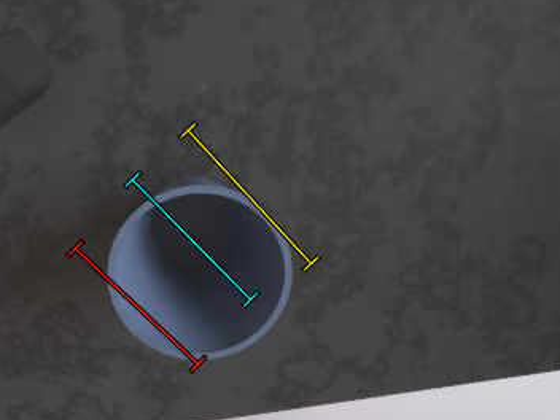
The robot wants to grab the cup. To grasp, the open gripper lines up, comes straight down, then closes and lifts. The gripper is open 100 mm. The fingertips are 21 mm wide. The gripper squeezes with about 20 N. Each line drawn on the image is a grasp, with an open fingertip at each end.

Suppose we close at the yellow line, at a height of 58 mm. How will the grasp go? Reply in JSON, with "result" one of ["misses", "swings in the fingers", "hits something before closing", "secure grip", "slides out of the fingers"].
{"result": "slides out of the fingers"}
